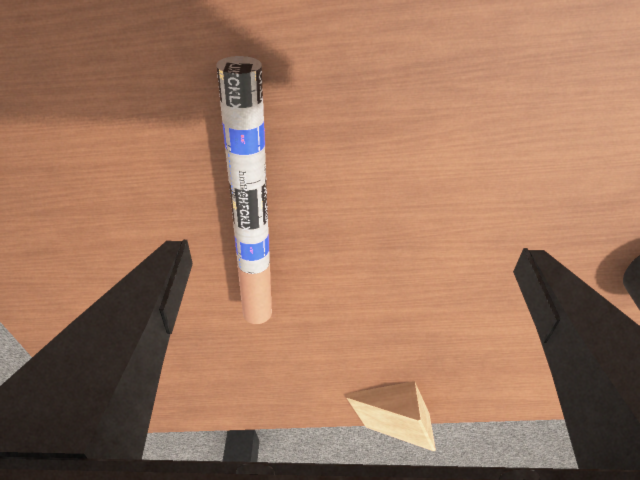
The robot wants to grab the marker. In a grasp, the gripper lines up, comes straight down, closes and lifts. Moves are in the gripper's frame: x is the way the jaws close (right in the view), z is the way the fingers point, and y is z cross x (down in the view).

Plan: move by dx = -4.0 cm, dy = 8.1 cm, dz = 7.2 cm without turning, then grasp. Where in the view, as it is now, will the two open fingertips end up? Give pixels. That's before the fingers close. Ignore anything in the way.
(168, 267) and (340, 271)

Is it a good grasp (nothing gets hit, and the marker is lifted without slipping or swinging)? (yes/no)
no
